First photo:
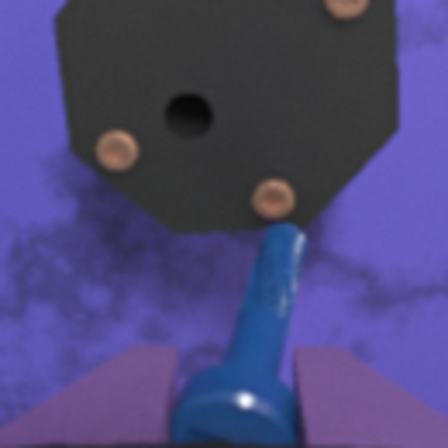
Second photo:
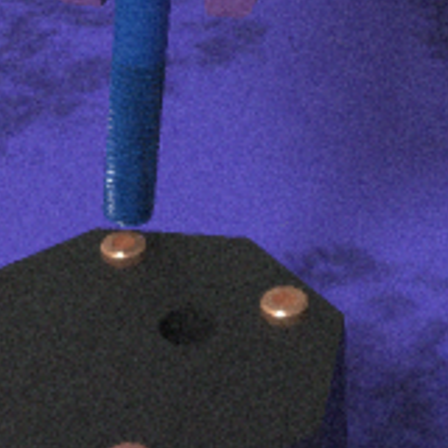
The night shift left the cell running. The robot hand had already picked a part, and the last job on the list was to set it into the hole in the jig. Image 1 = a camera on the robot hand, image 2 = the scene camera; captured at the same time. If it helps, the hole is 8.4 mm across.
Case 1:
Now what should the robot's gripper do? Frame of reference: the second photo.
Tilt the part's tail end 8 degrees left and 3 degrees farther from the camera, pivoting on its tip. Move the part 7 mm right and 27 mm closer to the camera. Then slide it straight in.
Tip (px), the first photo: [283, 242]
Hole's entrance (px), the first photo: [188, 116]
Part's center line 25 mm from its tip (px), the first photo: [264, 315]
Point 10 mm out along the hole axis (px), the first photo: [184, 134]
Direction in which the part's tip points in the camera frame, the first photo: [0.16, -0.20, 0.97]
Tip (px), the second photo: [128, 212]
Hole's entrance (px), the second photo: [188, 326]
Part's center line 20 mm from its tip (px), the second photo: [135, 103]
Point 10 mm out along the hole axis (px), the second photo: [183, 269]
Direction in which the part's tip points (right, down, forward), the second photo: [-0.12, 0.79, 0.60]
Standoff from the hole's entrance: 2 mm
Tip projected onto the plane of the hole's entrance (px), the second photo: [129, 221]
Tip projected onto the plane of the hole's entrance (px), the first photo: [283, 238]
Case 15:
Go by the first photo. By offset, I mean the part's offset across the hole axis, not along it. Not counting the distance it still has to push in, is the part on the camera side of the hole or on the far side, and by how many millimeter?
On the far side, 22 mm.
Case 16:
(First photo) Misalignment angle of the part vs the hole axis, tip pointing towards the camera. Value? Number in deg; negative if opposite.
0
